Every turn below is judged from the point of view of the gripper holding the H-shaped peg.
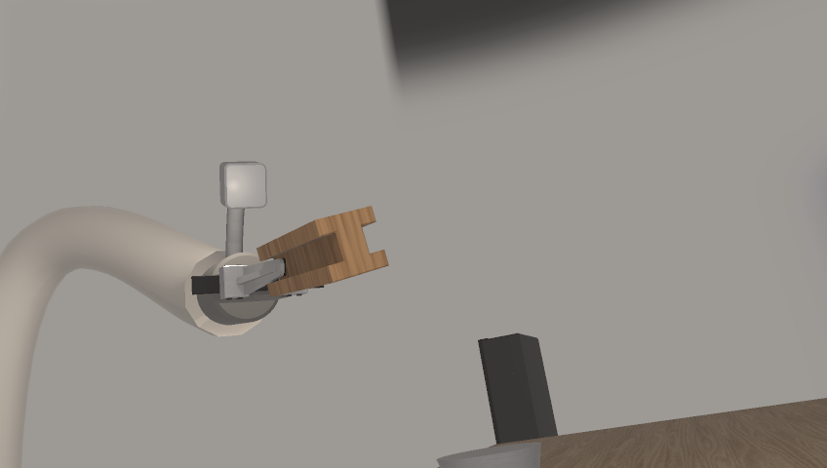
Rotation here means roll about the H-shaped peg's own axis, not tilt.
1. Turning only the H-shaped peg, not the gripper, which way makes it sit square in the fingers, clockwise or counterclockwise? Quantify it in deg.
counterclockwise, 13.3°
